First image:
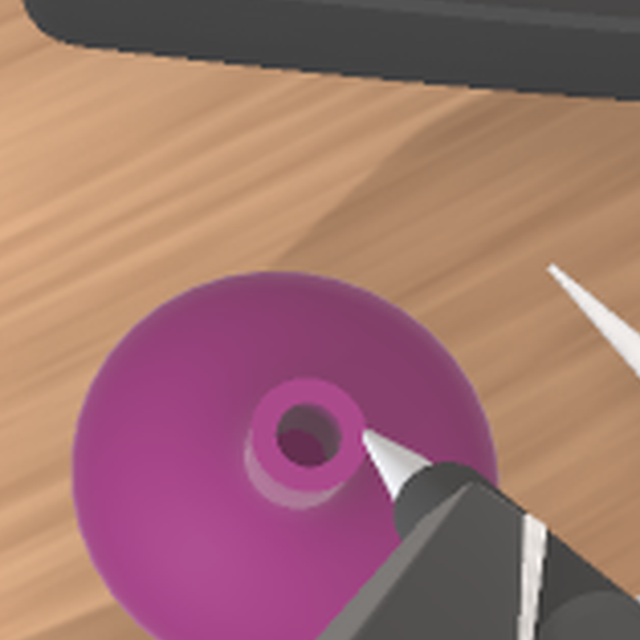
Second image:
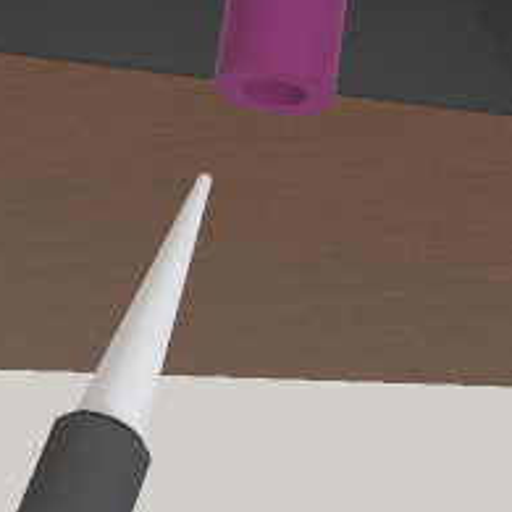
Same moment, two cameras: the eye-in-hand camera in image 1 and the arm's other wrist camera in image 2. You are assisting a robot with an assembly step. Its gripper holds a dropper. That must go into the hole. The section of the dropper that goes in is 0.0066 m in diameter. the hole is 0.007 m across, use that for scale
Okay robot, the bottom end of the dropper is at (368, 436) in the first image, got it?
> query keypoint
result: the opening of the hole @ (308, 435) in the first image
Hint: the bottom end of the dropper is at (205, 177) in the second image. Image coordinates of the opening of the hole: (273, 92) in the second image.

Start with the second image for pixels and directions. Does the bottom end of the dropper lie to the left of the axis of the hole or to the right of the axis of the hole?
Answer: Left
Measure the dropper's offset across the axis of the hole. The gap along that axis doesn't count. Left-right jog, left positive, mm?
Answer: -5.6 mm
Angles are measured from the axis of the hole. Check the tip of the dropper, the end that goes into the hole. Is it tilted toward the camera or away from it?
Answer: Away from it
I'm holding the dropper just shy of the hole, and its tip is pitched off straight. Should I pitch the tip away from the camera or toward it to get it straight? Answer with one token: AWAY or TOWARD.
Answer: TOWARD
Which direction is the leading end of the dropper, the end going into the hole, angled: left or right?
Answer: right
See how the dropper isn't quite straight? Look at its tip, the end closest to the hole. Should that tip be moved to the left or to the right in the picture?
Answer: Left
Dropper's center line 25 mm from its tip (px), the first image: (430, 497)
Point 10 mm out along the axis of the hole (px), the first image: (314, 425)
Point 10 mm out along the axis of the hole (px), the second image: (260, 185)
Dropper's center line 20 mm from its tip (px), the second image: (139, 346)
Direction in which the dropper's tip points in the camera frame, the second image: [0.34, -0.69, 0.64]
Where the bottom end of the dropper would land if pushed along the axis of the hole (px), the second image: (219, 83)
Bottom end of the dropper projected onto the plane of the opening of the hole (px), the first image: (360, 445)
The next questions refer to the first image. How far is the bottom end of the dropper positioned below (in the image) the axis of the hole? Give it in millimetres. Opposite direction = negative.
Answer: 0.7
